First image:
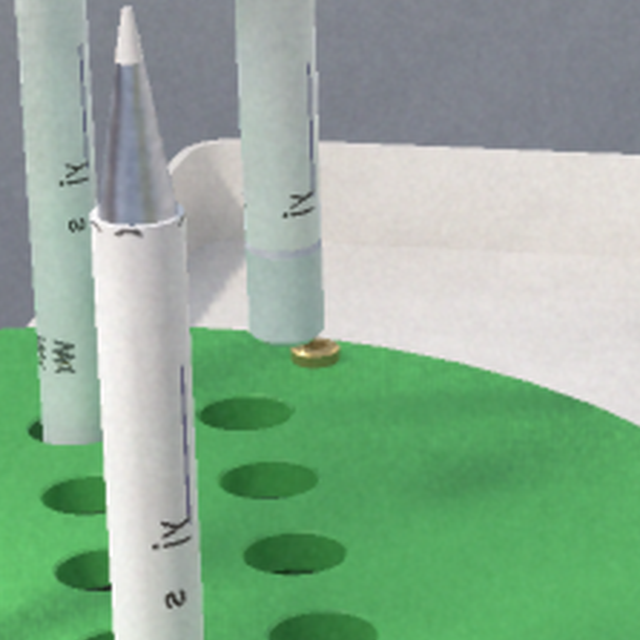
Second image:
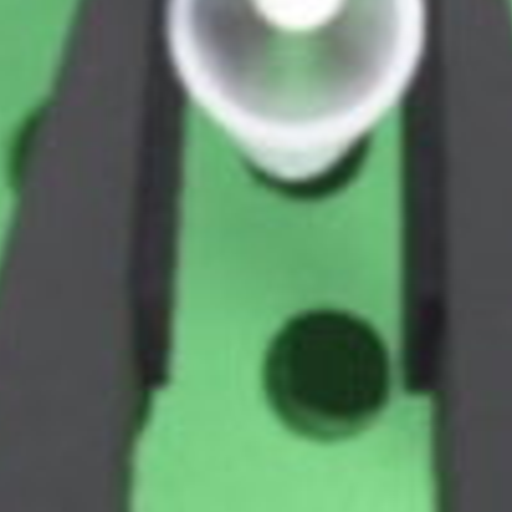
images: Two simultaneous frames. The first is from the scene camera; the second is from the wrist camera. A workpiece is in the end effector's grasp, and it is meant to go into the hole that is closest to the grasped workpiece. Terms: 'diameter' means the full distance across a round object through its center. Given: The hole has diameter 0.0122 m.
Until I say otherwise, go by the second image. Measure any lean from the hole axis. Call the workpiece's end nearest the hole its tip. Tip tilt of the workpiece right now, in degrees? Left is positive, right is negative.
+5°
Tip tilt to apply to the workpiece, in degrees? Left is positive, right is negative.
-5°
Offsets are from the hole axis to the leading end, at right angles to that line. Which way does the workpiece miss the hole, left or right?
right
